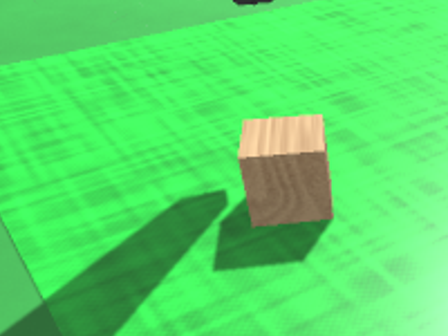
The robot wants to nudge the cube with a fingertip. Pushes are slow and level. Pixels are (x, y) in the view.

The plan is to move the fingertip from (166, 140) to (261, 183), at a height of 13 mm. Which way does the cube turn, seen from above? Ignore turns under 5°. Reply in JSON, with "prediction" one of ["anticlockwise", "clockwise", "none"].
{"prediction": "anticlockwise"}

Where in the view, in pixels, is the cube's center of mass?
(288, 169)

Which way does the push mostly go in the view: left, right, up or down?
right
